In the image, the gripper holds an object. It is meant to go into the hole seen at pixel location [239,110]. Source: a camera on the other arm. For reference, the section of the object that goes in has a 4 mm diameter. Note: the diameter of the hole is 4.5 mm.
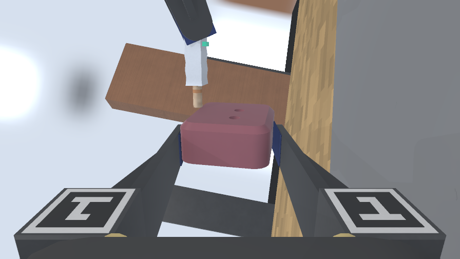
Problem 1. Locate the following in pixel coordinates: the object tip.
(197, 106)
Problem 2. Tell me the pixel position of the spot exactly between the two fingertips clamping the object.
(200, 39)
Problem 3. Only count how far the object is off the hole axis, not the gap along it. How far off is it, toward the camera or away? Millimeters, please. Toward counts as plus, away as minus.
-3.7 mm
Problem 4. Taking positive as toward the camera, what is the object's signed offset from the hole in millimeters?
-3.7 mm
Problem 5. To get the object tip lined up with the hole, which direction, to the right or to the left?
Right
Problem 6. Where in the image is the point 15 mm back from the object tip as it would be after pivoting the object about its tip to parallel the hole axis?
(196, 73)
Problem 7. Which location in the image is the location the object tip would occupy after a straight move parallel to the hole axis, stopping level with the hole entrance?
(198, 108)
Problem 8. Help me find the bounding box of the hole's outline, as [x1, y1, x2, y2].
[234, 109, 244, 111]
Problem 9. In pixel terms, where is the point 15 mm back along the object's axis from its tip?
(196, 72)
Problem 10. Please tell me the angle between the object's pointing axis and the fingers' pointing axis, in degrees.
22
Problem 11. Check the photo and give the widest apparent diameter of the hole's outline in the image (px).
10
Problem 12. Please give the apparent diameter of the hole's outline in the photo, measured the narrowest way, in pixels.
3
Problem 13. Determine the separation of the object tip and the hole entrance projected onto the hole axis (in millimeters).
0.8
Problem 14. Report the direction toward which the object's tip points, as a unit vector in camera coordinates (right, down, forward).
[0.01, 0.97, 0.26]
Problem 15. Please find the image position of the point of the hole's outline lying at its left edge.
(234, 110)
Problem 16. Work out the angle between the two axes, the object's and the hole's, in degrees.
3
